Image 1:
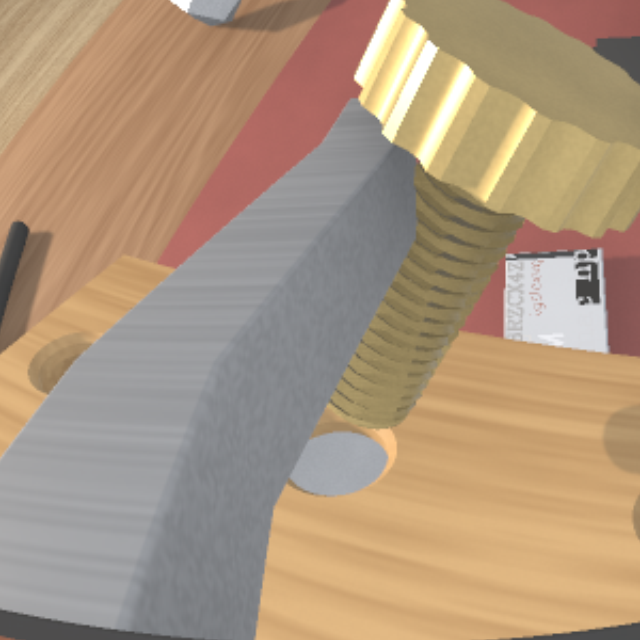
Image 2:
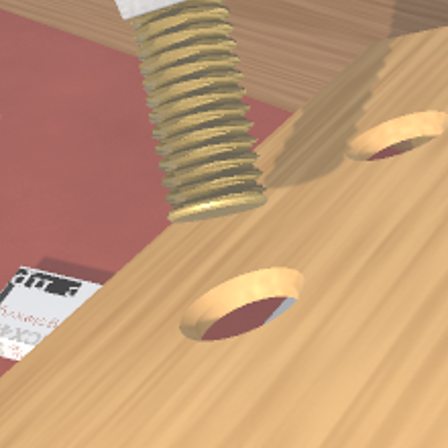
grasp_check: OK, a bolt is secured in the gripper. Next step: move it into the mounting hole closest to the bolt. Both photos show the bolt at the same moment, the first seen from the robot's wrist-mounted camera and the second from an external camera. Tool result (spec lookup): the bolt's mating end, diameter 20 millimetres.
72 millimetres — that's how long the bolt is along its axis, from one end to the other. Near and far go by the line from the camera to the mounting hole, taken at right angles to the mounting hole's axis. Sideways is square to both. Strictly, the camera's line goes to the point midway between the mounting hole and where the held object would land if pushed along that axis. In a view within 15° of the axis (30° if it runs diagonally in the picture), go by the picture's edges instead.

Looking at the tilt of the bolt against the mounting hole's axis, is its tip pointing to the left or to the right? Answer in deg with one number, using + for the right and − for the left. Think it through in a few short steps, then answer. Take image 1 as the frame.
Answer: Tip at (361, 391)
50 mm back along its center line: (476, 180)
If it were straight, that would be at (327, 146)
The difference has a component of 141.1 px to the right
At about 6.36 px/mm, that's 141.1 / 6.36 = 22.2 mm
Its back end leans asin(22.2 / 50) = 26° that way, so its tip points to the left
Answer: -26

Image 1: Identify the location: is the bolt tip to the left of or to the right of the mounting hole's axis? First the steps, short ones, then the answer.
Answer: Tip at (361, 391), mounting hole at (334, 450)
Gap along the axis ≈ 15.8 mm
Pushed straight in, it lands at (371, 449)
Its miss has a component of 37.2 px to the right
Scale that way ≈ 5.0 px/mm
Offset = 37.2 / 5.0 = 7.4 mm
Answer: Right
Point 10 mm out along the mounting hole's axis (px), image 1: (326, 414)
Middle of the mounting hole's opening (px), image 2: (241, 302)
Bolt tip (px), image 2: (218, 212)
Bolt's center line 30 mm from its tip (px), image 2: (188, 60)
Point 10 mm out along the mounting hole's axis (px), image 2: (222, 257)
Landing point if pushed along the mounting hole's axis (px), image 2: (248, 283)

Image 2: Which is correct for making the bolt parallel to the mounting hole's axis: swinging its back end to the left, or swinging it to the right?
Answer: Left

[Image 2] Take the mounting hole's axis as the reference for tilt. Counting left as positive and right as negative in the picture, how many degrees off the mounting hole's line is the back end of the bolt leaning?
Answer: -12°
